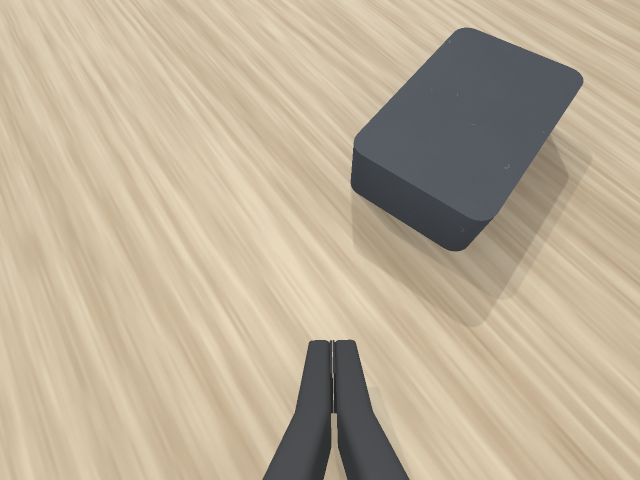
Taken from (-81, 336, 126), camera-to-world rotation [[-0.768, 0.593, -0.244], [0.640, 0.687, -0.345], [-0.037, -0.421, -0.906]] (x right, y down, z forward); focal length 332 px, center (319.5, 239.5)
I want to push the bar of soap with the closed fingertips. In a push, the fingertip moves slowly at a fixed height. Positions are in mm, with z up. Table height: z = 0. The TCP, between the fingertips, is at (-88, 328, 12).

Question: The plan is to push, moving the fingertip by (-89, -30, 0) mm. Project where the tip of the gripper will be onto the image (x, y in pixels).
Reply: (446, 157)

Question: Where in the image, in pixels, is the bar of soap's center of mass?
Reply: (461, 132)

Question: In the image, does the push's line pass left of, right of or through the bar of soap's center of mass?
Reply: Through it

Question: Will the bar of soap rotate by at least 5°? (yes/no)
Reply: no

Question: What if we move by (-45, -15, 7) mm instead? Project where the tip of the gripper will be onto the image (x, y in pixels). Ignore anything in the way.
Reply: (402, 236)
